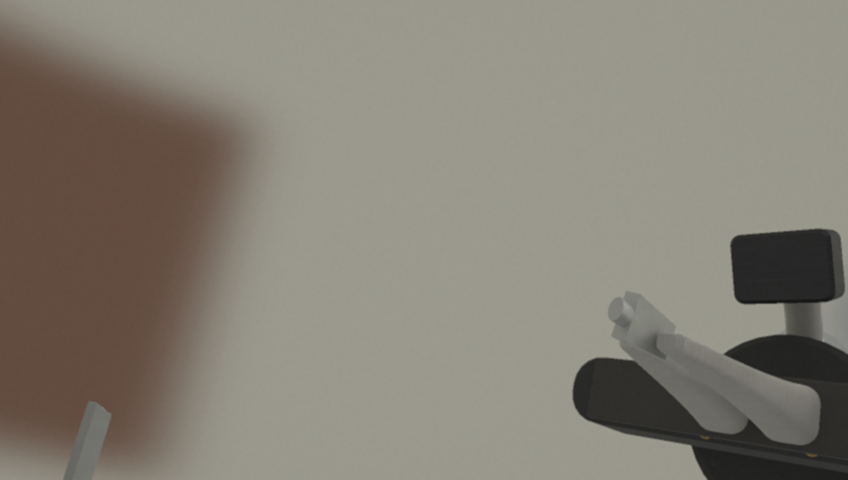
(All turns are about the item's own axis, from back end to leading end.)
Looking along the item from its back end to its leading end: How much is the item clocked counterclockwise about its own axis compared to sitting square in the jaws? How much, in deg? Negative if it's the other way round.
+10
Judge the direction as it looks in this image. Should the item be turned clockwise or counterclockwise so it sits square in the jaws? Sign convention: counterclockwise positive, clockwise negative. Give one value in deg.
+10
